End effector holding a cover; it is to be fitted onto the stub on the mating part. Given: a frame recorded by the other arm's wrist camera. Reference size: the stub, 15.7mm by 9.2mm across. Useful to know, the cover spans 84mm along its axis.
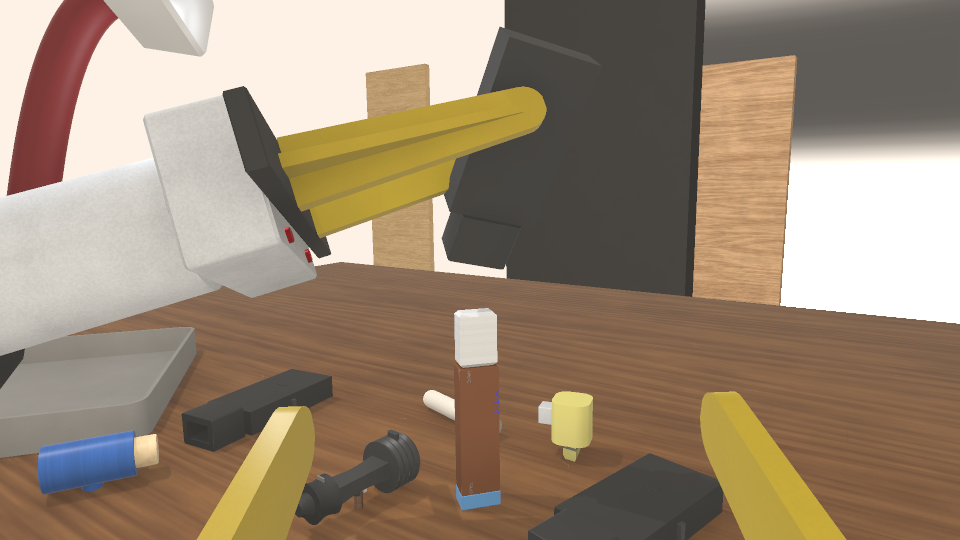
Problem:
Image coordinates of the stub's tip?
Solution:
(475, 310)

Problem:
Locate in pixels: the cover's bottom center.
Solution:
(472, 253)

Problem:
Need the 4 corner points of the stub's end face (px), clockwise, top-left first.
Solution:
(458, 310), (488, 308), (492, 311), (462, 313)

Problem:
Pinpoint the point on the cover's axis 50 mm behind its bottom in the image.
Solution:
(515, 140)

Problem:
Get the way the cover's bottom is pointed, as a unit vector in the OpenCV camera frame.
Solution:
[-0.32, 0.81, 0.50]

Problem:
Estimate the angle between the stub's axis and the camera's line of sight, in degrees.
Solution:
77°

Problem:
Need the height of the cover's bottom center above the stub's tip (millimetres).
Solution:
23.5 mm

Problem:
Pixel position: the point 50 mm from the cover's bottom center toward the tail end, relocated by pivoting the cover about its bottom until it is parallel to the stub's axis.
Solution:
(470, 127)

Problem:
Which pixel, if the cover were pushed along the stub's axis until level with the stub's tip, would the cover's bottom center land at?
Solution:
(473, 310)

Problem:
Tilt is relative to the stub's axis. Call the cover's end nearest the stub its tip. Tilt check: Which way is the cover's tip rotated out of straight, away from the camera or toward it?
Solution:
The tip is rotated 23° away from the camera.

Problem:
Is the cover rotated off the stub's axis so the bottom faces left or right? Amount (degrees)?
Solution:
Left, 19°

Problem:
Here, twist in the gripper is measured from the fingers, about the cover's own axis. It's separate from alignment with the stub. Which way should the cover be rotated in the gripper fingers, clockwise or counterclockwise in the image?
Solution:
Clockwise

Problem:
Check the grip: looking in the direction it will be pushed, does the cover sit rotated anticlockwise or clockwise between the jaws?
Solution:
It sits rotated anticlockwise between the jaws.
